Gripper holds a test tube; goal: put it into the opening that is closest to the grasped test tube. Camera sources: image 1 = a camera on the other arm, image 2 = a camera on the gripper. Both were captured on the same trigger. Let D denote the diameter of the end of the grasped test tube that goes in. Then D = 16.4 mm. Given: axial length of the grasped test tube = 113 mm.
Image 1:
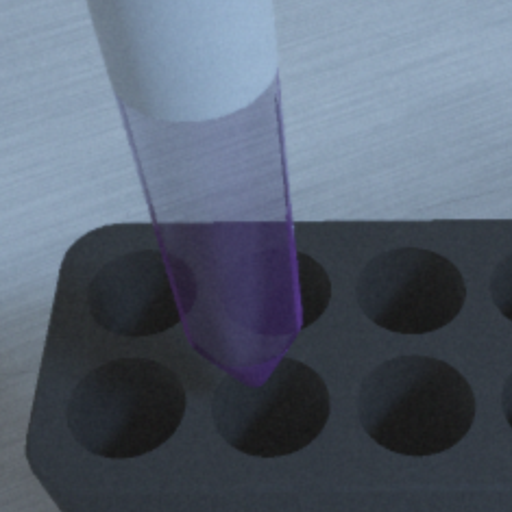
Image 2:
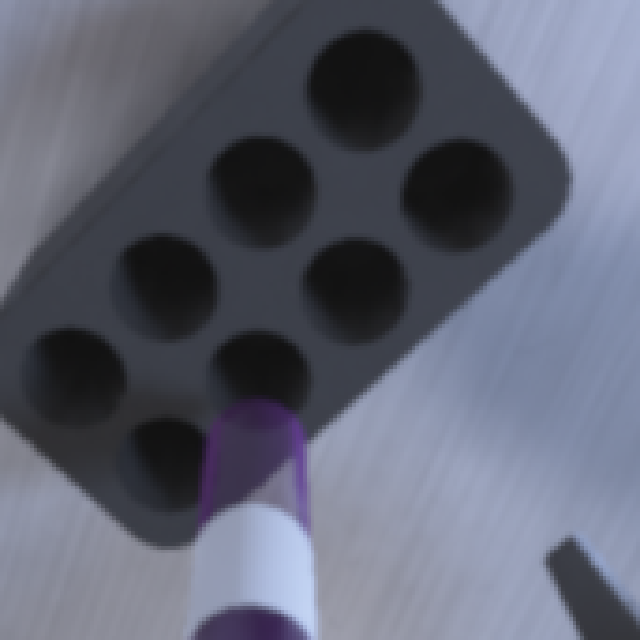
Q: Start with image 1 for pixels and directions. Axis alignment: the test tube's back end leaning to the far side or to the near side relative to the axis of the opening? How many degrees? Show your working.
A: Tip at (254, 376)
50 mm back along its center line: (202, 111)
If it were straight, that would be at (202, 111)
The difference has a component of 0.0 px to the near side
At about 6.66 px/mm, that's 0.0 / 6.66 = 0.0 mm
Its back end leans asin(0.0 / 50) = 0° that way
Final answer: 0 degrees
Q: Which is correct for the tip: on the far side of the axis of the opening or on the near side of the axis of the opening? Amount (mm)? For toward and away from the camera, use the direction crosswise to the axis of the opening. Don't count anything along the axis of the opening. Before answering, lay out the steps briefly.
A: Image 1: tip at (254, 376), opening at (271, 405)
Image 2: tip at (257, 414), opening at (258, 381)
Let g be the gap along the axis, d the offset away from image 1's camera, and s the offset to the right in image 1
s ≈ -1.8 mm
In image 1 it looks 4.8 mm out along the axis: 0.53 g + 0.85 d + 0.01 s = 4.8
In image 2 it looks 5.7 mm out along the axis: 0.33 g - 0.51 d - 0.79 s = 5.7
Solving: g = 11.1 mm, d = -1.2 mm
Final answer: near side, 1.2 mm
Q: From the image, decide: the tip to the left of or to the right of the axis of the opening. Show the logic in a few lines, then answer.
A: Tip at (254, 376), opening at (271, 405)
Gap along the axis ≈ 11.0 mm
Pushed straight in, it lands at (261, 413)
Its miss has a component of 10.9 px left
Scale that way ≈ 6.12 px/mm
Offset = 10.9 / 6.12 = 1.8 mm
Final answer: left
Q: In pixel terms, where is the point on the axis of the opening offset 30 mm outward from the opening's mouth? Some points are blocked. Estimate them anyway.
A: (251, 290)
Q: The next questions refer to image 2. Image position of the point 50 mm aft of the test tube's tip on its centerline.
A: (253, 540)
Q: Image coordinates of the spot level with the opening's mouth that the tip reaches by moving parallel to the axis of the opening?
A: (258, 392)
